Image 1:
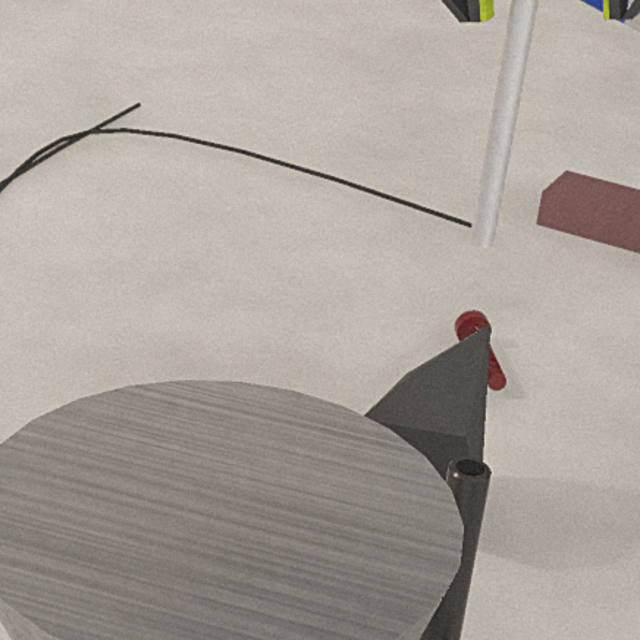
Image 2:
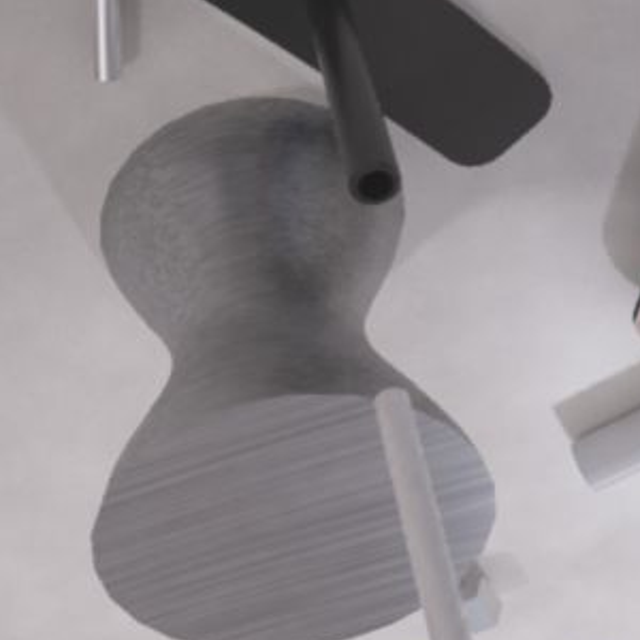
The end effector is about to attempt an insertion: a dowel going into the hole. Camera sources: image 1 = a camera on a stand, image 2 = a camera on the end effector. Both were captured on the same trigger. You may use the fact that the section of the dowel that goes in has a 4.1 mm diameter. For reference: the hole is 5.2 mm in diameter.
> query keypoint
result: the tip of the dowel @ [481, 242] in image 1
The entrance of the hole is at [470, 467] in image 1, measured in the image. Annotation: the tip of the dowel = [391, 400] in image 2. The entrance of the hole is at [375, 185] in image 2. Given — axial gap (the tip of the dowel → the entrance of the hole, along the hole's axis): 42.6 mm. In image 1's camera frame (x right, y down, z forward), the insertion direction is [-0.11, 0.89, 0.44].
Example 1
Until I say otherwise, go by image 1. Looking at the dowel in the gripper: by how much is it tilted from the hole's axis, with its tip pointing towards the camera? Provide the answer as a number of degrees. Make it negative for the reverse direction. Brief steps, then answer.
If it were straight, the dowel would be seen about 67° from end-on
It's seen about 67° from end-on
Its rear end leans 67 - 67 = 0°
Final answer: 0
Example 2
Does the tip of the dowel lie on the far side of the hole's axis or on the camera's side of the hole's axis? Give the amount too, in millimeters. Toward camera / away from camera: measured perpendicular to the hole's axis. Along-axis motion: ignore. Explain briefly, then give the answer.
Image 1: tip at [481, 242], hole at [470, 467]
Image 2: tip at [391, 400], hole at [375, 185]
Let g be the gap along the axis, d the offset away from image 1's camera, and s the offset to the right in image 1
s ≈ -4.6 mm
In image 1 it looks 36.2 mm out along the axis: 0.84 g + 0.54 d + 0.01 s = 36.2
In image 2 it looks 24.6 mm out along the axis: 0.58 g - 0.81 d - 0.09 s = 24.6
Solving: g = 42.7 mm, d = 0.7 mm
Final answer: 0.7 mm to the far side
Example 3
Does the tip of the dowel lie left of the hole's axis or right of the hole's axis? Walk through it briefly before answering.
Tip at [481, 242], hole at [470, 467]
Gap along the axis ≈ 42.6 mm
Pushed straight in, it lands at [444, 461]
Its miss has a component of 26.2 px left
Scale that way ≈ 5.68 px/mm
Offset = 26.2 / 5.68 = 4.6 mm
Final answer: left
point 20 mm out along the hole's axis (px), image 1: [487, 369]
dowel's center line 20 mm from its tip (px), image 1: [502, 126]
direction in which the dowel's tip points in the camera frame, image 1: [-0.12, 0.89, 0.43]
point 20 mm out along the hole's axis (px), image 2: [398, 270]
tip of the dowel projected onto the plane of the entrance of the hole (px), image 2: [344, 194]
